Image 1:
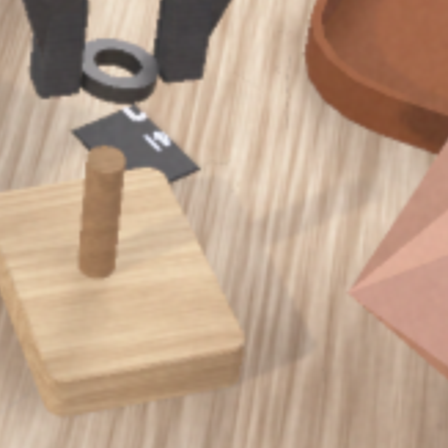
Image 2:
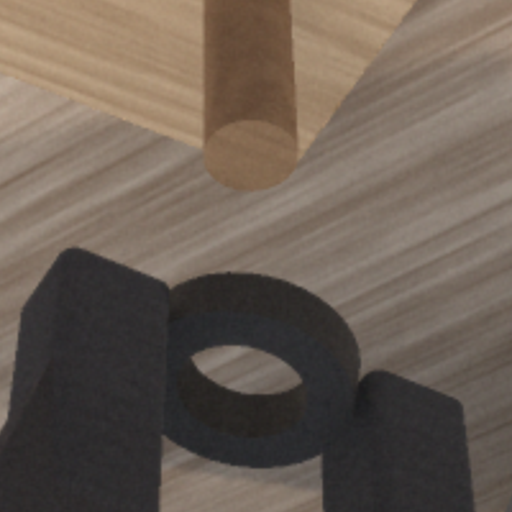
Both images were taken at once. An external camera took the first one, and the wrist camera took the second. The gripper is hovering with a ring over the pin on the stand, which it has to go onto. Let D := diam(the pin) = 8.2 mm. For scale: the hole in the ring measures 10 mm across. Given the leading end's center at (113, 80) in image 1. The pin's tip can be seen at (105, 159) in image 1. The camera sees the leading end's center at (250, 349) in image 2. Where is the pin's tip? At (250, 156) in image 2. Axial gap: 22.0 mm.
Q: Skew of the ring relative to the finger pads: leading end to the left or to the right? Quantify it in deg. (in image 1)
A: Unclear from this view: probably between 18.0 deg left and 12.0 deg right. I'd look again from closer, or from another side.
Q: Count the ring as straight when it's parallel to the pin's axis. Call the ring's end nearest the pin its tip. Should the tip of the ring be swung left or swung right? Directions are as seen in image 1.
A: It should be swung right.
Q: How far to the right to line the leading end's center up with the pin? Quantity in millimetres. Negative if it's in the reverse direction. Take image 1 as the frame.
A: -0.1
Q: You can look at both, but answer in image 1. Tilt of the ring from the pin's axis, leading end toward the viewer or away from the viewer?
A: Toward
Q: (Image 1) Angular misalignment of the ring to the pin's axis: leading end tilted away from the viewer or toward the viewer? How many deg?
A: Toward, 6.6 deg
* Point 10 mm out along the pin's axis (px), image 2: (253, 238)
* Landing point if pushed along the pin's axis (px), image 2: (246, 157)
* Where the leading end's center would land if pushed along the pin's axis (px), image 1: (106, 158)
